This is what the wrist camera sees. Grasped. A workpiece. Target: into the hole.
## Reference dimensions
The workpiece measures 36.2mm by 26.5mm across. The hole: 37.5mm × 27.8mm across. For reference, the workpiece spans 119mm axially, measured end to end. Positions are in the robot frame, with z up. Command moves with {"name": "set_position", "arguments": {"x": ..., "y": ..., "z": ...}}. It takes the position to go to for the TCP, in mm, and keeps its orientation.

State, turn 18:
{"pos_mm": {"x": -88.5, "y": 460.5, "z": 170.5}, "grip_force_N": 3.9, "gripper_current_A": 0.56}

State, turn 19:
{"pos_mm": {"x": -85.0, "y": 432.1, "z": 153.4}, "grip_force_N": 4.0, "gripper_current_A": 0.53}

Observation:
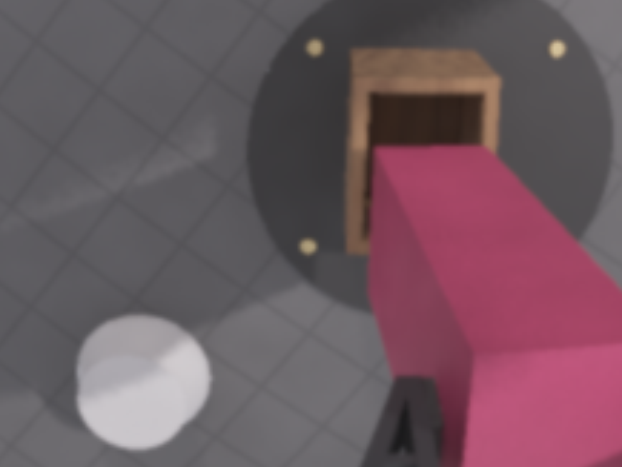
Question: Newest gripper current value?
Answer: 0.53 A
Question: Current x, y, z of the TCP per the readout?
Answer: {"x": -85.0, "y": 432.1, "z": 153.4}
